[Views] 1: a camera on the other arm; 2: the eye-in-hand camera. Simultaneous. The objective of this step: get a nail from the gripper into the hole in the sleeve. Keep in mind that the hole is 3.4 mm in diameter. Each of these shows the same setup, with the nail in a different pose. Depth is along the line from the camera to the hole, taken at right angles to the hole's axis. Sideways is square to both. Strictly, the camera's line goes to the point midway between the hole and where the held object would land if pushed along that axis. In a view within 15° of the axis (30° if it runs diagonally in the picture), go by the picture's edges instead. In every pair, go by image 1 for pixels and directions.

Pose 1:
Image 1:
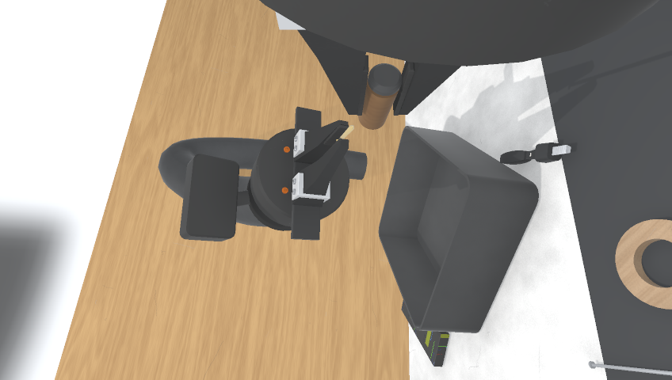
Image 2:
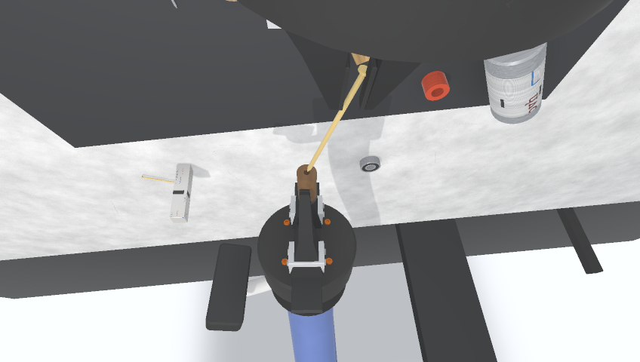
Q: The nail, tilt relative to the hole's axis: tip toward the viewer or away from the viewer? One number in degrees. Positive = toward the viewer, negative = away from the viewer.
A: 18

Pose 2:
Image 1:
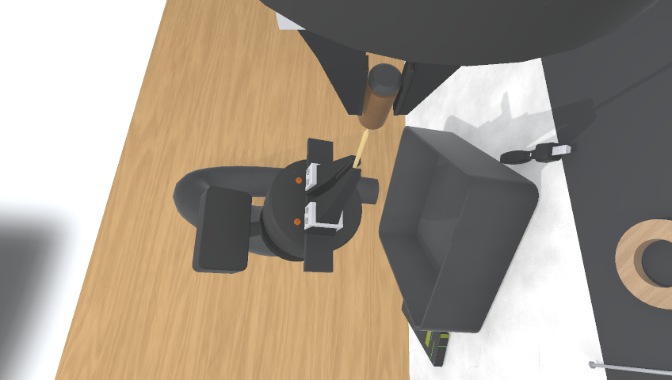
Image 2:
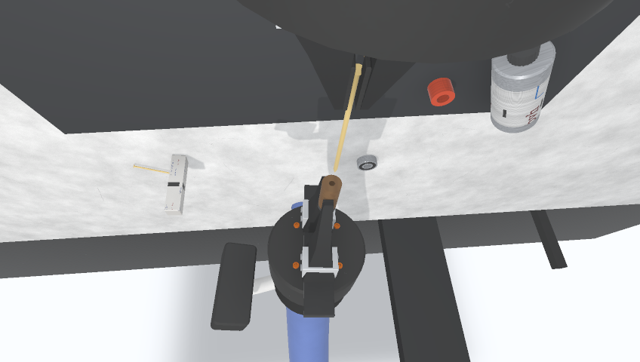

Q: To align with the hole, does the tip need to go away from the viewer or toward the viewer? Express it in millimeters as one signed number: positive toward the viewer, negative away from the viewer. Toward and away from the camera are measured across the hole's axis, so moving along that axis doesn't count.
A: 0

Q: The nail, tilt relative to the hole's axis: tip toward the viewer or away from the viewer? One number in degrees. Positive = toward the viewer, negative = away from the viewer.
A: 0

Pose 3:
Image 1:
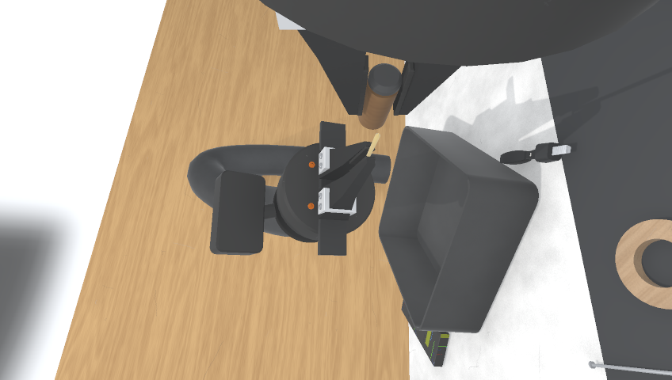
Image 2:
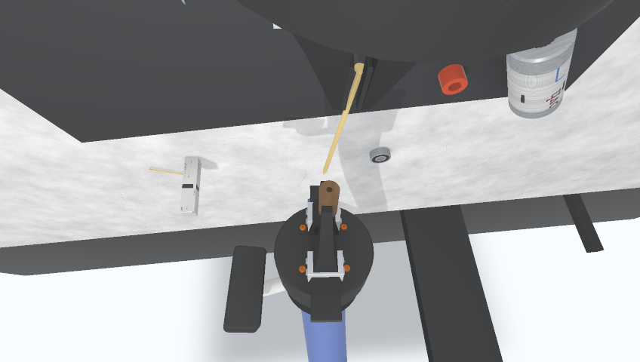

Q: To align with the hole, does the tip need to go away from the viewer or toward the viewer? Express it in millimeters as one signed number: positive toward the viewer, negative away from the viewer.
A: -1

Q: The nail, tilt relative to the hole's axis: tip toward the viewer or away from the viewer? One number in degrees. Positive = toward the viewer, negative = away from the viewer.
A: 11

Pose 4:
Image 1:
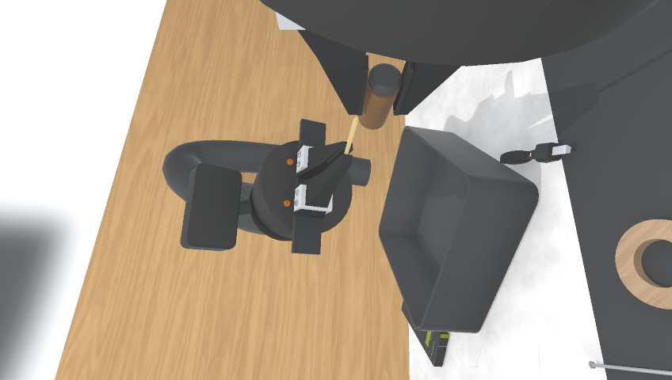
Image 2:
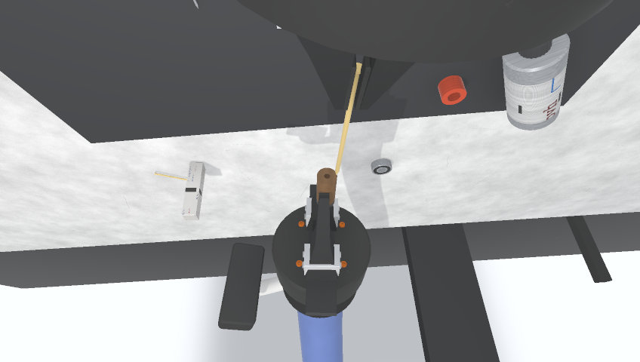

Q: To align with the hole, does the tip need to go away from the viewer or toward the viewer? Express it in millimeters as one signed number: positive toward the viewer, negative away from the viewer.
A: 3

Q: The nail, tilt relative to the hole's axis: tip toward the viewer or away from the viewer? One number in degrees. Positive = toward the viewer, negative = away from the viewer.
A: 3

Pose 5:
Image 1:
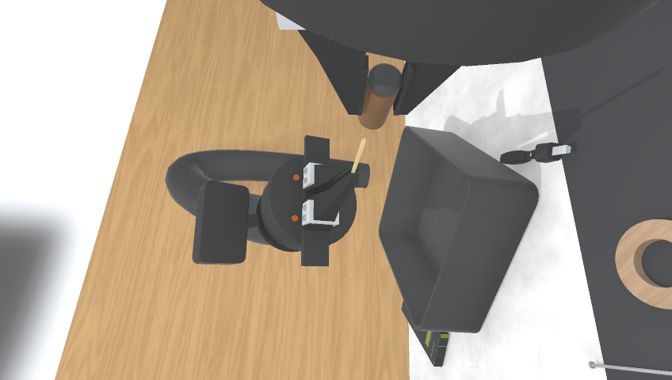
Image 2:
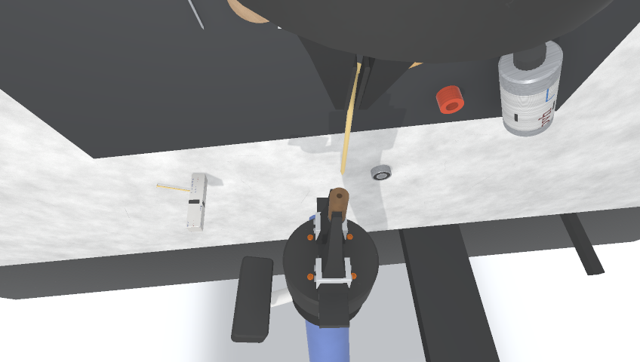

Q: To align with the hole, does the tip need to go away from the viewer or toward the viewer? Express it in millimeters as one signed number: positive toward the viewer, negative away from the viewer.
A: 0

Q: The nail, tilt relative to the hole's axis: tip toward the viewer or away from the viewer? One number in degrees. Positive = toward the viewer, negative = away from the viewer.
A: 0

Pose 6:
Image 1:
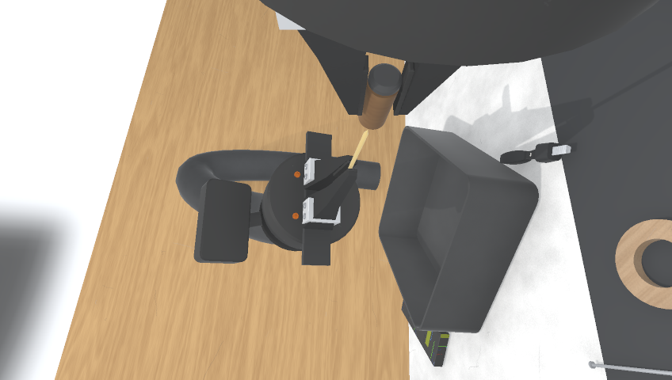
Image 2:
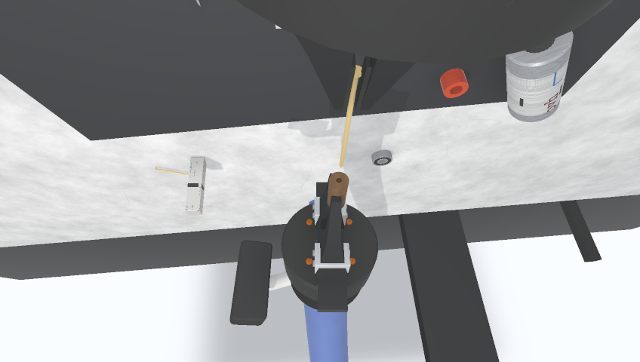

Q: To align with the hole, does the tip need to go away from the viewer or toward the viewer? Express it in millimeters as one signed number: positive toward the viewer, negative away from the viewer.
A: 0
